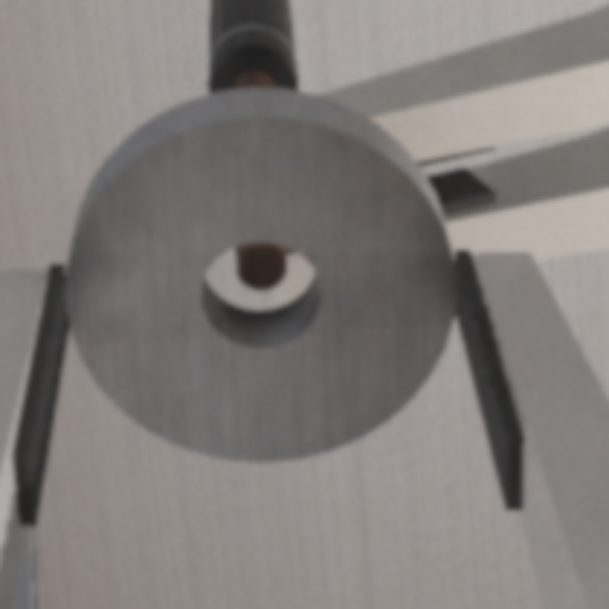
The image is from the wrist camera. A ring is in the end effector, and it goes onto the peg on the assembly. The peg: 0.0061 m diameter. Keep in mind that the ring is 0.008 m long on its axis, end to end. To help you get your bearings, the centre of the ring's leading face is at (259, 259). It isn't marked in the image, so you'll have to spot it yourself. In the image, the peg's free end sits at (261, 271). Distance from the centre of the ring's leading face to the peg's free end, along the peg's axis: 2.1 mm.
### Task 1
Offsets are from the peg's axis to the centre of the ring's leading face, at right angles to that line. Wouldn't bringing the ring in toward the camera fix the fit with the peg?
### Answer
No

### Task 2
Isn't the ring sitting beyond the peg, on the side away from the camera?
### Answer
No

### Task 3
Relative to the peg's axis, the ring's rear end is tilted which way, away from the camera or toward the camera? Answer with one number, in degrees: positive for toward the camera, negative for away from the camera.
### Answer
-0.1

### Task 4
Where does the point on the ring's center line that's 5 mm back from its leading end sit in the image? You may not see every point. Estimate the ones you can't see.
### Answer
(260, 282)

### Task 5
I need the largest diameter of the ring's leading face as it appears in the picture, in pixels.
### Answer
375 px

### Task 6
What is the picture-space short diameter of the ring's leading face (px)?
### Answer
332 px

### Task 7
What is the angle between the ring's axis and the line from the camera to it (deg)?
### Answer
30.4°

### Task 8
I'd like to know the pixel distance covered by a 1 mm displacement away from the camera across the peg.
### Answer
7.5

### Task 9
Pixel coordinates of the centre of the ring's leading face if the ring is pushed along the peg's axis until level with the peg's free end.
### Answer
(259, 249)

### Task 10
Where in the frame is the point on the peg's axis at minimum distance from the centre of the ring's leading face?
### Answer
(262, 280)

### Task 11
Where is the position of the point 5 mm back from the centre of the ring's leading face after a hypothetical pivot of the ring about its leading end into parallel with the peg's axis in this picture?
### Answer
(260, 282)
